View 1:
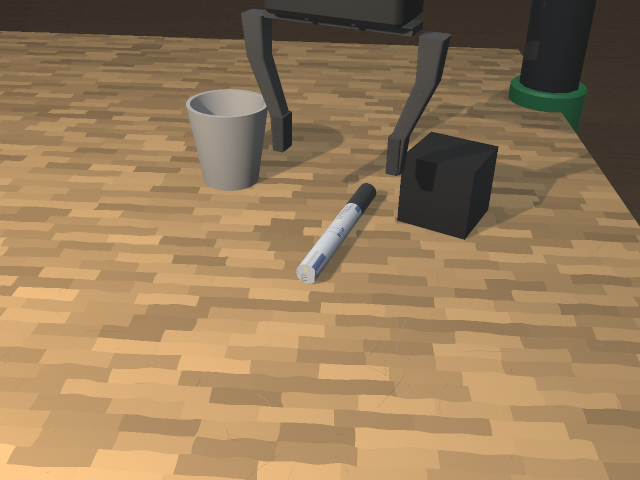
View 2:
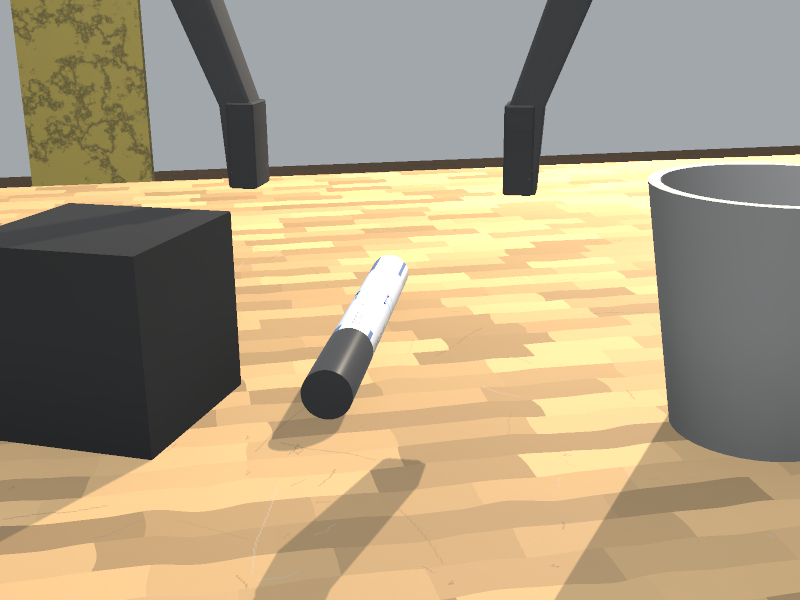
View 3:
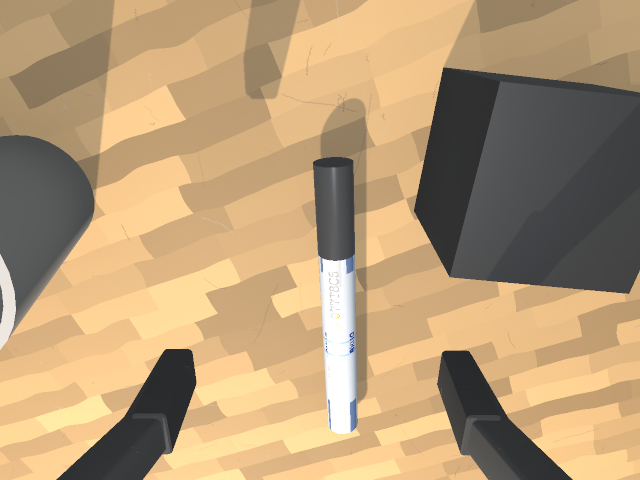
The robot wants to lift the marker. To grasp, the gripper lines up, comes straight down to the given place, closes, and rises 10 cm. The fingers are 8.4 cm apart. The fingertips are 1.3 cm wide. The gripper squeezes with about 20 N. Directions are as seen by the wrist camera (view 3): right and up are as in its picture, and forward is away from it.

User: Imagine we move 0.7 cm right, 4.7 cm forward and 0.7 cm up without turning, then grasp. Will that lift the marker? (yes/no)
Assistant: no

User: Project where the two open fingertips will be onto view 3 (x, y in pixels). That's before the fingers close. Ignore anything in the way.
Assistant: [239, 321] and [426, 322]
